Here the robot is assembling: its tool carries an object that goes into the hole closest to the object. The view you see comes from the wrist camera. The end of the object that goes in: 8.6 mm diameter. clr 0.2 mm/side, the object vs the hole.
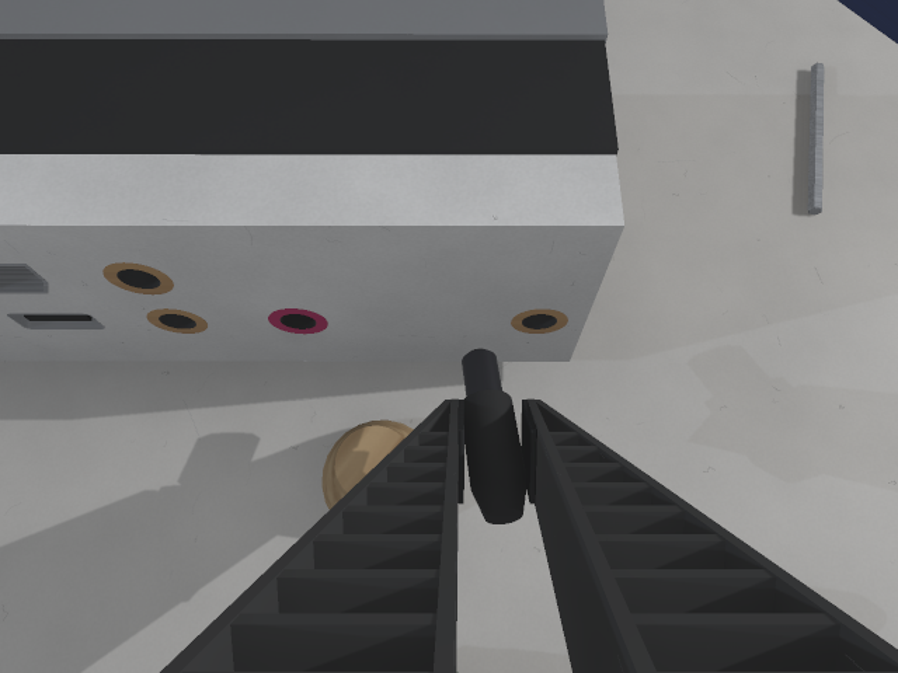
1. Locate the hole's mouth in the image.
(539, 321)

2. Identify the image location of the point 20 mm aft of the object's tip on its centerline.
(489, 426)

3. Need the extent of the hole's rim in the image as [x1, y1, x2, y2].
[521, 314, 557, 329]

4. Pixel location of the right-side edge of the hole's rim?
(557, 321)

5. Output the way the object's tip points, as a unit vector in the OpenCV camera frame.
[-0.11, -0.79, 0.61]

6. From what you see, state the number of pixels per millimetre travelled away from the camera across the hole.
1.7

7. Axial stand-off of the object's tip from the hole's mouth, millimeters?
10.8 mm

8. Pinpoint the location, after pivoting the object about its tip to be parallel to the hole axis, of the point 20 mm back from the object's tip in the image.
(479, 435)

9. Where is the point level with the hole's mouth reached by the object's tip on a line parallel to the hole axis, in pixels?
(477, 316)

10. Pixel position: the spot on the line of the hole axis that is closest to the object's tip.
(541, 360)

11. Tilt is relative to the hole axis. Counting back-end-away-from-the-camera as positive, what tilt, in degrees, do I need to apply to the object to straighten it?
13 degrees

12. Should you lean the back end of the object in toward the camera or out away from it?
away

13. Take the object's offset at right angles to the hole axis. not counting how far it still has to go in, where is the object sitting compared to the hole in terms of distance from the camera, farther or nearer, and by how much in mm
nearer, 4.5 mm

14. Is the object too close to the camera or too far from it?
Too close
